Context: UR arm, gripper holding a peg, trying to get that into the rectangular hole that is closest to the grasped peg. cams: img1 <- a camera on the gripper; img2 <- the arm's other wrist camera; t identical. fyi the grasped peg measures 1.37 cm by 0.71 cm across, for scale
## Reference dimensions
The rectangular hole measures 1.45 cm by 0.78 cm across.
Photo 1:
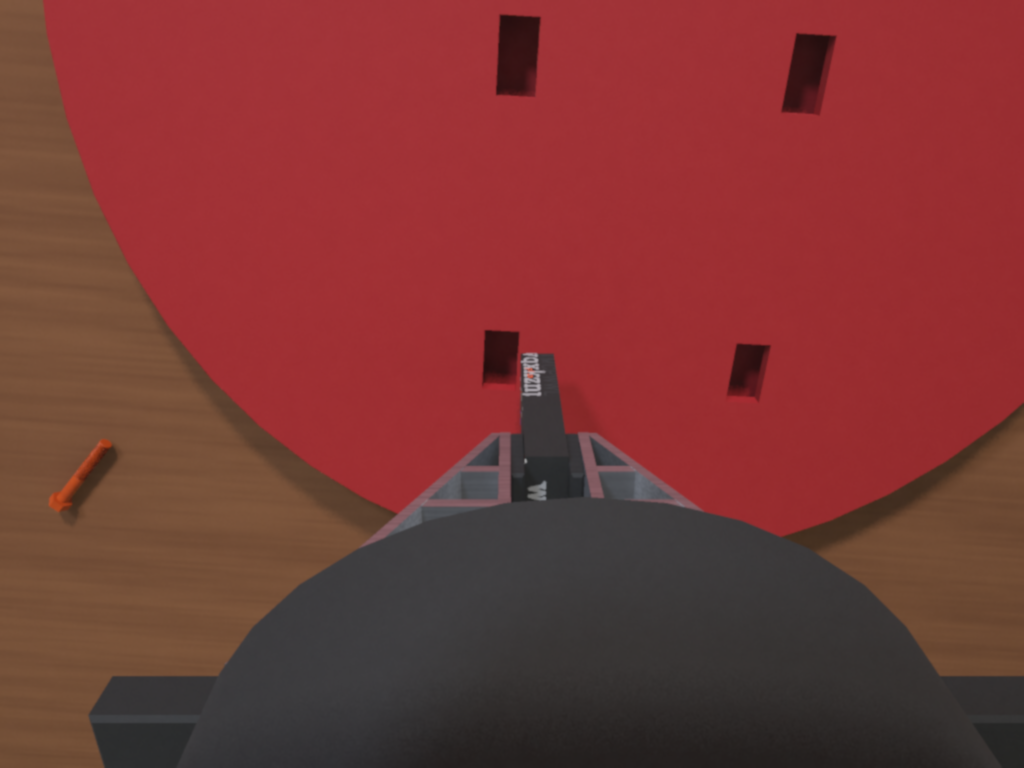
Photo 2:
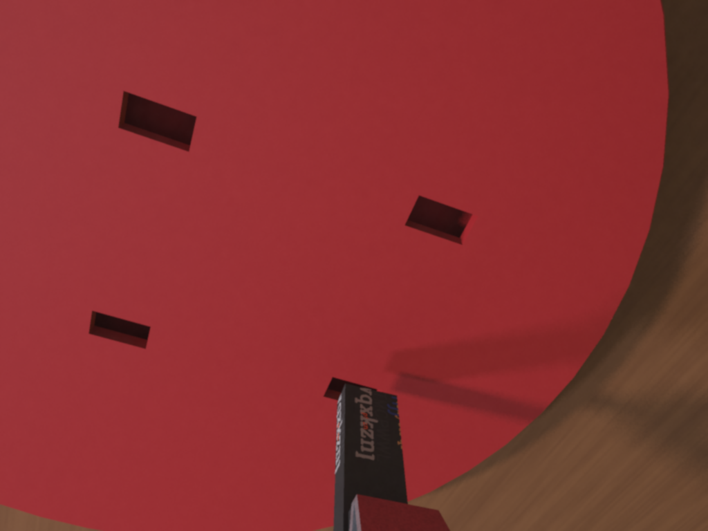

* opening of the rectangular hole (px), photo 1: (500, 360)
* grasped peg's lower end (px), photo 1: (536, 382)
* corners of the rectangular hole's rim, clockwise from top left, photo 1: (484, 329), (519, 331), (515, 390), (481, 388)
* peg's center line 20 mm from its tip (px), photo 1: (540, 424)
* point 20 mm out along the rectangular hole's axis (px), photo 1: (499, 397)
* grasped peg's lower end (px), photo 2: (367, 399)
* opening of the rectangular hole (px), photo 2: (352, 393)
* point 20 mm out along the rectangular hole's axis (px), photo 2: (352, 452)
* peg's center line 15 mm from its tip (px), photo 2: (368, 446)
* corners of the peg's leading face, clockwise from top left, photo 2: (345, 383), (397, 395), (387, 414), (337, 403)
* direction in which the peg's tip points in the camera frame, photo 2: [0.00, -0.53, 0.85]
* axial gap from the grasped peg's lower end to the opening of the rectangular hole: 9.3 mm
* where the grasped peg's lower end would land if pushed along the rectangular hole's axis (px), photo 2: (366, 374)
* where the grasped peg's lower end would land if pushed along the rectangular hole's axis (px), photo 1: (535, 366)
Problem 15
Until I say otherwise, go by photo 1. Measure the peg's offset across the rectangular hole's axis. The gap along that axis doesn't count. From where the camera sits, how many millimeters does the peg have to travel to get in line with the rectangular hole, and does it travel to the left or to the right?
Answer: 7.9 mm, to the left
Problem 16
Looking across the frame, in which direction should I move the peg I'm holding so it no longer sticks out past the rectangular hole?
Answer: To the left.
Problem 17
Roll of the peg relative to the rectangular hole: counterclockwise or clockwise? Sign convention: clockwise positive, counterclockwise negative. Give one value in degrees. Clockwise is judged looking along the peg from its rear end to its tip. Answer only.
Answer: -3.3
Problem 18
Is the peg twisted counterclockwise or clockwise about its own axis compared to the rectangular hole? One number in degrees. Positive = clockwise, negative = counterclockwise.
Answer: -3.3
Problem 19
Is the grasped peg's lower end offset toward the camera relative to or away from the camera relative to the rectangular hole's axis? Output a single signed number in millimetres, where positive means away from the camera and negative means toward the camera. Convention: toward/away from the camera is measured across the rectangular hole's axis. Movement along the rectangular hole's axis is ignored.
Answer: 1.6
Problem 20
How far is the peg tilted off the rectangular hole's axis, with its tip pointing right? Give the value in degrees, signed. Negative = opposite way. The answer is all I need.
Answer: 0.0
